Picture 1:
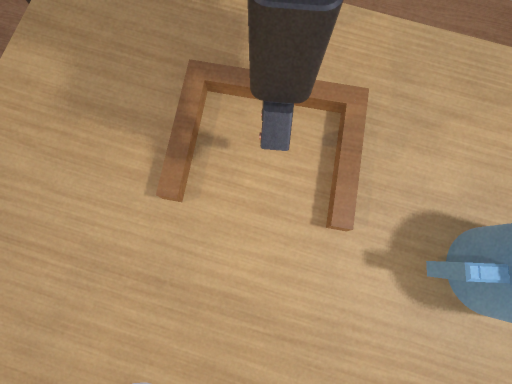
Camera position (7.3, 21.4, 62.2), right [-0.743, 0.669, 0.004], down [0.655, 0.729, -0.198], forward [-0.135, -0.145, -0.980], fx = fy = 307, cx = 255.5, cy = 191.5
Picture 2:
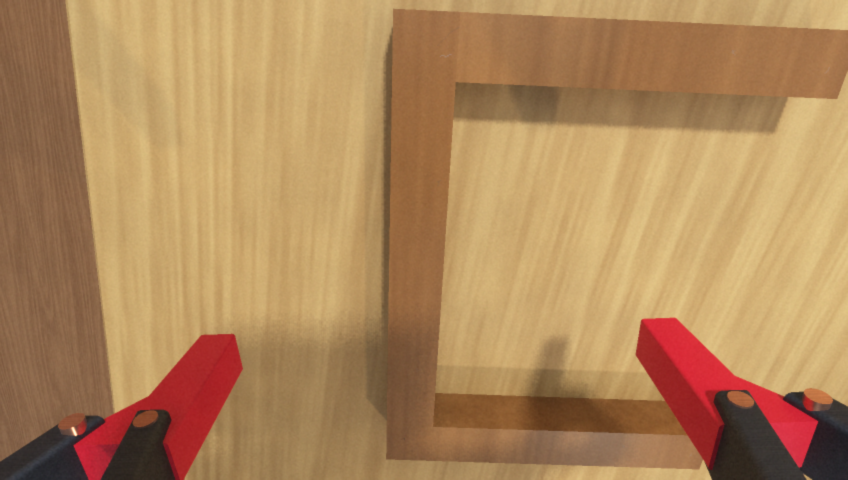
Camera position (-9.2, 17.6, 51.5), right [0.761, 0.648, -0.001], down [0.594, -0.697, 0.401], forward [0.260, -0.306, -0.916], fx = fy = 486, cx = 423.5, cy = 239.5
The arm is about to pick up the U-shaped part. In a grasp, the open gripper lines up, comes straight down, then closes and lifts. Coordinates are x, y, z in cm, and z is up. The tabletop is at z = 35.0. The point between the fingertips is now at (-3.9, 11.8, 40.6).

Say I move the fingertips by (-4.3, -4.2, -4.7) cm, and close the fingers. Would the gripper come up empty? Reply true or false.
true

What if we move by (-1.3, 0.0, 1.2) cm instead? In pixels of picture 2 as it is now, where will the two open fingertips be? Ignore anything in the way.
(175, 352) and (621, 336)

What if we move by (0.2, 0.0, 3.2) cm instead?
(192, 448) and (704, 432)
